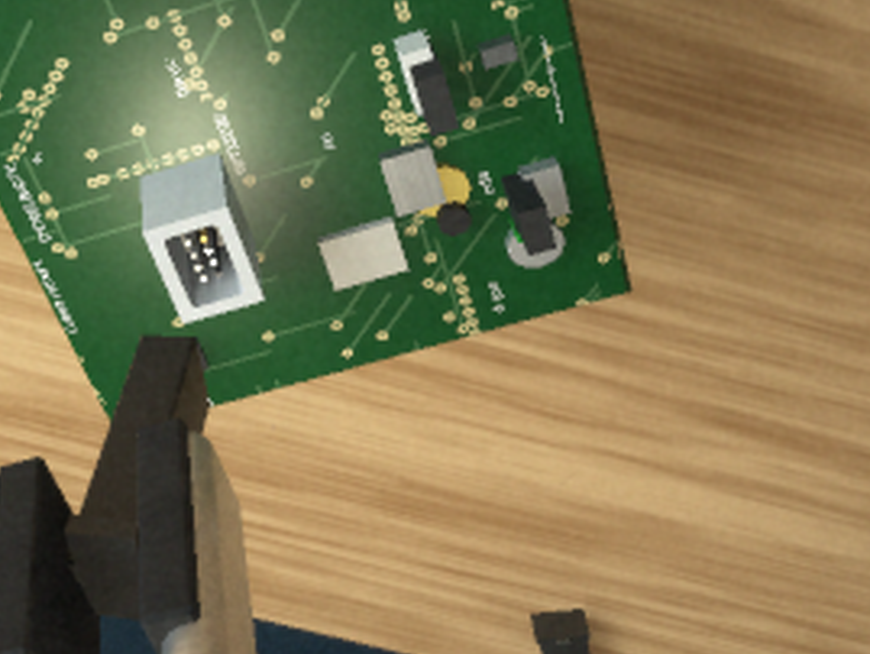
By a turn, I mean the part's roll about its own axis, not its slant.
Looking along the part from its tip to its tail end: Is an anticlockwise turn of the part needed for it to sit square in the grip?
no

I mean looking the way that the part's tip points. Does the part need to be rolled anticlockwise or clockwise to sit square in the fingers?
anticlockwise

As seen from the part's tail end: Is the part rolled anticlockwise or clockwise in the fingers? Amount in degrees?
10° clockwise

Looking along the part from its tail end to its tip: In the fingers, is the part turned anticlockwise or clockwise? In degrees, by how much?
10° clockwise
